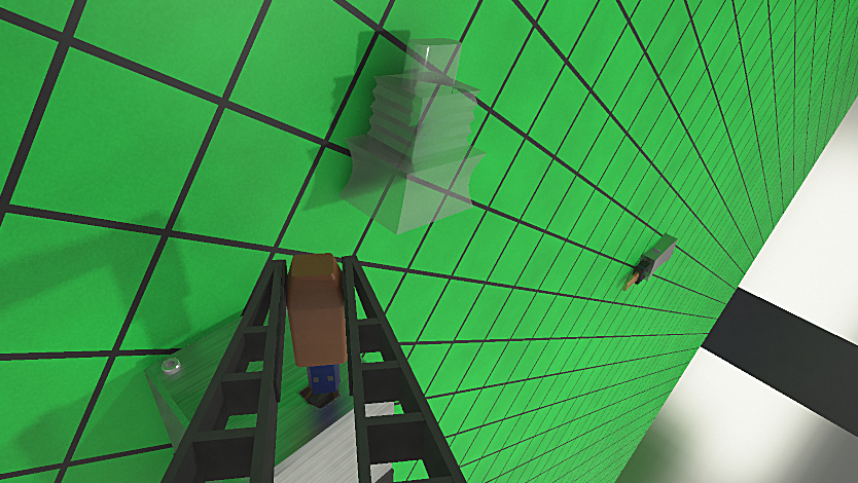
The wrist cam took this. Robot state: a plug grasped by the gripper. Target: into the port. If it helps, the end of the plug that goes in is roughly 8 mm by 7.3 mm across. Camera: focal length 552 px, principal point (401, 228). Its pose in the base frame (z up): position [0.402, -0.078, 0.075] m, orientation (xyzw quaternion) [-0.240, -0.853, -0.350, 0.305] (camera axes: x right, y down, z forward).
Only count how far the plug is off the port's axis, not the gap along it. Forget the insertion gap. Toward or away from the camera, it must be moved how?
Toward the camera
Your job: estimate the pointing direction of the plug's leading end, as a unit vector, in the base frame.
[0.31, 0.95, 0.01]
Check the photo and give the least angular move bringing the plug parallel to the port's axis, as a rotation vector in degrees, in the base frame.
[-1, 0, 0]
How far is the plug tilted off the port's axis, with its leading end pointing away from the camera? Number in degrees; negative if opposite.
-1
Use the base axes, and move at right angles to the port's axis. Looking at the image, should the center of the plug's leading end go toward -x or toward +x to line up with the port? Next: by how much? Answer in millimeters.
2 mm +x
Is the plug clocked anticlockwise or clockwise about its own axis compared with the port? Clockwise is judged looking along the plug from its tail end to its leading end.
Clockwise
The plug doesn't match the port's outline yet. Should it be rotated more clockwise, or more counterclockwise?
It should be rotated more counterclockwise.
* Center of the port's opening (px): (320, 392)
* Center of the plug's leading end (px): (324, 381)
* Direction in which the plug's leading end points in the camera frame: [-0.02, 0.81, 0.59]
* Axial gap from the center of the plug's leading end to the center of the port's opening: 3 mm
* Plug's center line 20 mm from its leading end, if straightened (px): (320, 327)
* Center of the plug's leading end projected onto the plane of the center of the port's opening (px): (325, 388)
